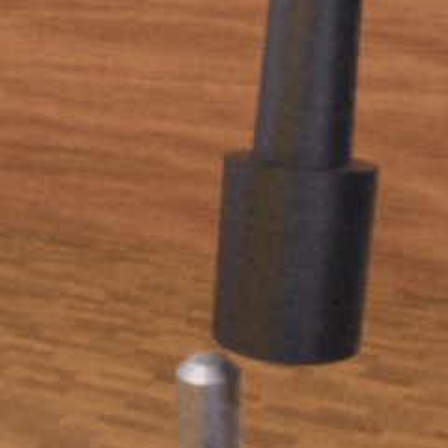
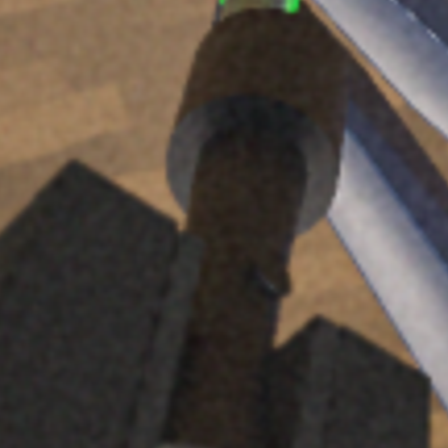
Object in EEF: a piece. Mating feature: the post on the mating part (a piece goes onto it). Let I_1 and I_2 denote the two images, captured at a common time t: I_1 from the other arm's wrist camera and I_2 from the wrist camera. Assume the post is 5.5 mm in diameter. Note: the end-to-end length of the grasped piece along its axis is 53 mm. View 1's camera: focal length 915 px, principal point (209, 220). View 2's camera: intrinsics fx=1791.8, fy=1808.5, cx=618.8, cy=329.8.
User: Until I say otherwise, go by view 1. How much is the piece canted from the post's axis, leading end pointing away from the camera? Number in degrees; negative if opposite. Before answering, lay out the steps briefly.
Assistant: Leading end at (285, 340)
20 mm back along its center line: (306, 103)
If it were straight, that would be at (287, 104)
The difference has a component of 2.4 px farther from the camera
At about 1.8 px/mm, that's 2.4 / 1.8 = 1.3 mm
Its tail end leans asin(1.3 / 20) = 4° that way, so its leading end points closer to the camera
=> -4
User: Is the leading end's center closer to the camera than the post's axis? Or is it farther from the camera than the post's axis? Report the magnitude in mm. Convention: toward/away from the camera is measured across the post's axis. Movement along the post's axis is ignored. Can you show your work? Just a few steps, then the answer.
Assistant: View 1: leading end at (285, 340), post at (208, 358)
View 2: leading end at (271, 78), post at (225, 126)
Let g be the gap along the axis, d the offset away from view 1's camera, and s the offset to the right in view 1
s ≈ 6.4 mm
In view 1 it looks 1.4 mm out along the axis: 0.92 g + 0.4 d - 0.02 s = 1.4
In view 2 it looks -4.6 mm out along the axis: 0.57 g - 0.53 d - 0.63 s = -4.6
Solving: g = 0.8 mm, d = 1.9 mm
=> farther, 1.9 mm
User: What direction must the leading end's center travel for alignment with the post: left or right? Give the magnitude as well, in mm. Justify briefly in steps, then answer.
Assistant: Leading end at (285, 340), post at (208, 358)
Gap along the axis ≈ 0.8 mm
Pushed straight on, it lands at (285, 349)
Its miss has a component of 76.6 px right
Scale that way ≈ 11.95 px/mm
Offset = 76.6 / 11.95 = 6.4 mm
=> left, 6.4 mm
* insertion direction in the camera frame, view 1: [0.01, 0.97, 0.26]
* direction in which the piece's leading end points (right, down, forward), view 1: [-0.07, 0.98, 0.19]
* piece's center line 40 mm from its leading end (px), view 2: (211, 365)
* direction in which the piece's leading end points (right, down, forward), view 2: [-0.07, -0.56, 0.83]
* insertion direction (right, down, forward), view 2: [-0.03, -0.64, 0.77]
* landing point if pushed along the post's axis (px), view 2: (272, 73)
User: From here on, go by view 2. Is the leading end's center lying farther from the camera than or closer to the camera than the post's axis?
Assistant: closer
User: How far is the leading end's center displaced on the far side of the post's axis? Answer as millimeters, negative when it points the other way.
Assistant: -6.1
